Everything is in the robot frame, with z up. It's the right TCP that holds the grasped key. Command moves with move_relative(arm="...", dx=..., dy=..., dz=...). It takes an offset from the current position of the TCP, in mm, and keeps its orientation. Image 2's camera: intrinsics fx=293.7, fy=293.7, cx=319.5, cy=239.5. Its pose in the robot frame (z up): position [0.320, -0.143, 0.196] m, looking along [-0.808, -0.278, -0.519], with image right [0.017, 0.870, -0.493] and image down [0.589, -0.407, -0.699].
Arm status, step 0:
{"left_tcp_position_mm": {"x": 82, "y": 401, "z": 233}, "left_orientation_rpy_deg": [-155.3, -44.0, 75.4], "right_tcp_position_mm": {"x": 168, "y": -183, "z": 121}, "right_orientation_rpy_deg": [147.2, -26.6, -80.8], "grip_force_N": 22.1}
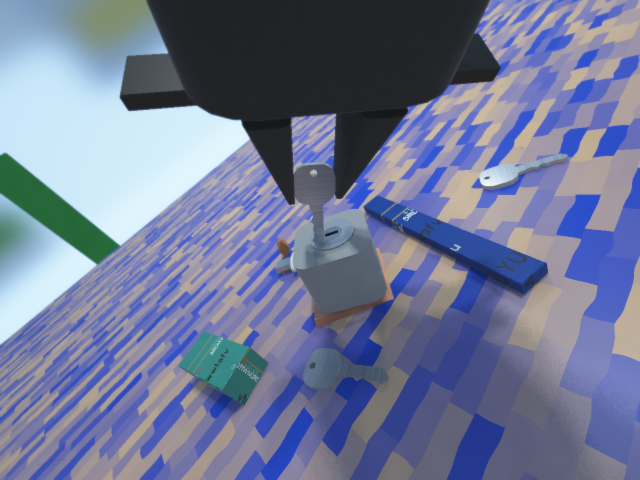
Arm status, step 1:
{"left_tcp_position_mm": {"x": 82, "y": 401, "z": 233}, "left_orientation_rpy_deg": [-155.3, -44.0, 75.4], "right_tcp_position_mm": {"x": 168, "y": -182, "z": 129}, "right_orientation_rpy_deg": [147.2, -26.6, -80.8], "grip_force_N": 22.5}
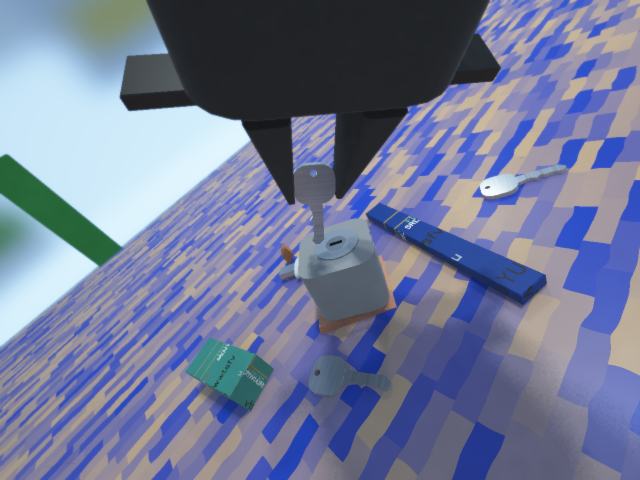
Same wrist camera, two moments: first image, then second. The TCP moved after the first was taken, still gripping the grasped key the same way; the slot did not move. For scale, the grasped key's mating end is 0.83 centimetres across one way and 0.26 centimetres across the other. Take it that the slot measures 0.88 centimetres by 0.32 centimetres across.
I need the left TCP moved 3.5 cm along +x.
move_relative(arm="left", dx=35, dy=0, dz=0)
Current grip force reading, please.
22.5 N
